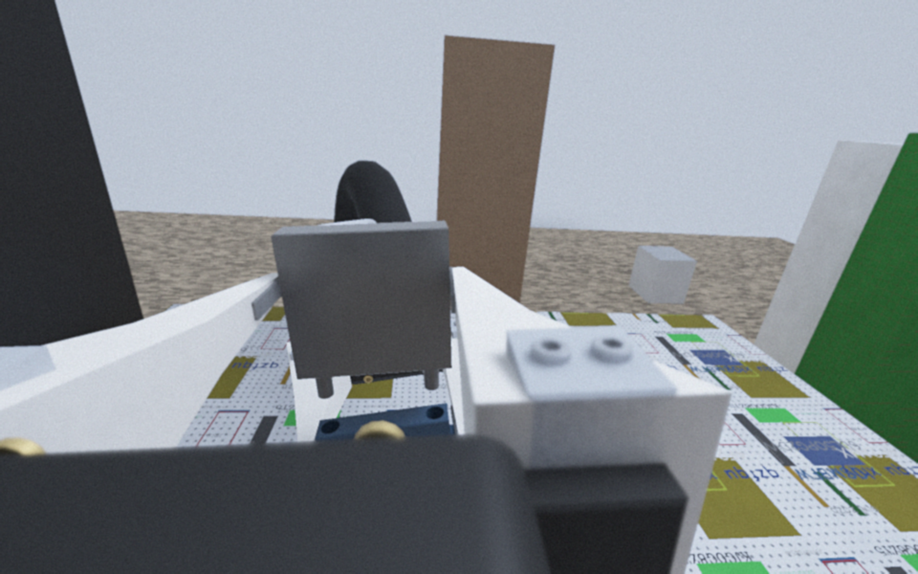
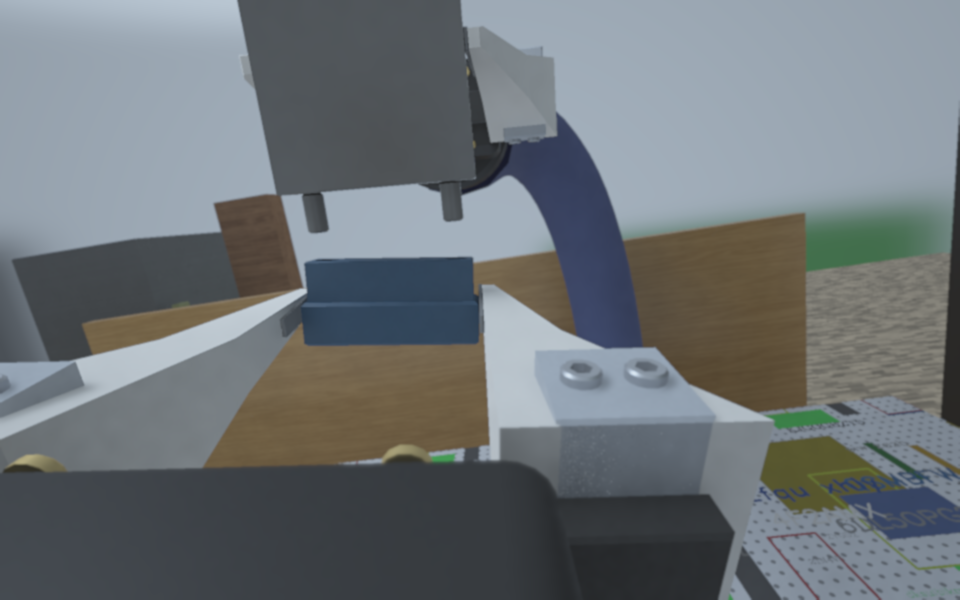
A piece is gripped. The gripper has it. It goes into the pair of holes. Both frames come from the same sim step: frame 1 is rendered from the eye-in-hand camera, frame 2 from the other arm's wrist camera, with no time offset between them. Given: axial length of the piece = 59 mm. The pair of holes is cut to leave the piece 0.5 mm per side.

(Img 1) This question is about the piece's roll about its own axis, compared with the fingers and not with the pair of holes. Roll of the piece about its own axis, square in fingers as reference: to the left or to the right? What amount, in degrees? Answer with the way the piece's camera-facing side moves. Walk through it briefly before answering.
Across its leading end, its midline runs from [318, 396] to [439, 386]
Square in the fingers, that would run from [319, 393] to [439, 388]
So it's rolled about 4° to the right
Answer: 4 deg right
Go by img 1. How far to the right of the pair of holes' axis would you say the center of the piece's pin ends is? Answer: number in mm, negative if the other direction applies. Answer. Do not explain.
0.8
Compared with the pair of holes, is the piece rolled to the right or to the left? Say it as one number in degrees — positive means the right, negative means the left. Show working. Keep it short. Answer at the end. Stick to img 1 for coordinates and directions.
Across its leading end, its midline runs from [318, 396] to [439, 386]
Matched to the pair of holes, that would run from [318, 395] to [439, 386]
So it's rolled about 0°
Answer: 0
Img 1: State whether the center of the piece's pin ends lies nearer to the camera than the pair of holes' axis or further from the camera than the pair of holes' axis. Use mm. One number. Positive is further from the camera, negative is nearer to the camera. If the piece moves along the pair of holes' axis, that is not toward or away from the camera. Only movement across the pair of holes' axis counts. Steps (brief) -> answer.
Img 1: leading end at [379, 391], pair of holes at [383, 419]
Img 2: leading end at [386, 226], pair of holes at [391, 259]
Let g be the gap along the axis, d the offset away from img 1's camera, and s the offset to the right in img 1
s ≈ 0.8 mm
In img 1 it looks 9.6 mm out along the axis: 0.76 g + 0.66 d = 9.6
In img 2 it looks 8.8 mm out along the axis: 1.0 g - 0.1 d = 8.8
Solving: g = 9.2 mm, d = 4.0 mm
Answer: 4.0
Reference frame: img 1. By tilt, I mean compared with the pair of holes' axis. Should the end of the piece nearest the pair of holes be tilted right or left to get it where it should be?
right
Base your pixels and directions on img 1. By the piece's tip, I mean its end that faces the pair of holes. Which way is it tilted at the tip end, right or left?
left
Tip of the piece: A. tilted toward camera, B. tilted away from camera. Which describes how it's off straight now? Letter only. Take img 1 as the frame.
A
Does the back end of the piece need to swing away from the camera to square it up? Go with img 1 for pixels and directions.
No
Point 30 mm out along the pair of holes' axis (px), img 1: [368, 348]
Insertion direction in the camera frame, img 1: [0.08, 0.90, 0.42]
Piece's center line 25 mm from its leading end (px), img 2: [372, 128]
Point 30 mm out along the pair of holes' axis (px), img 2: [385, 148]
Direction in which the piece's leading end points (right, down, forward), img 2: [0.09, 0.96, 0.26]
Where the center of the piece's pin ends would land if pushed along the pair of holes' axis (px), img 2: [388, 260]
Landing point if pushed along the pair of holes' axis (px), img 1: [383, 411]
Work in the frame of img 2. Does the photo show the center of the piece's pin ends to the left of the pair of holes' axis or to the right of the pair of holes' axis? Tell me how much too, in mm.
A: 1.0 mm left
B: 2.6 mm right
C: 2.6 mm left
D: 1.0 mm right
A
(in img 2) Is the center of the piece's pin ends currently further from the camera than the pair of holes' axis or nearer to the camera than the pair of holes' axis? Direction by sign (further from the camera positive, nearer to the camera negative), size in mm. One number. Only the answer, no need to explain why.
-4.1
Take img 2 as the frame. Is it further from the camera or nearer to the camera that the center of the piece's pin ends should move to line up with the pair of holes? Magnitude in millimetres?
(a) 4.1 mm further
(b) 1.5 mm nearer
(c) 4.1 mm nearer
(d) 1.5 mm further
a
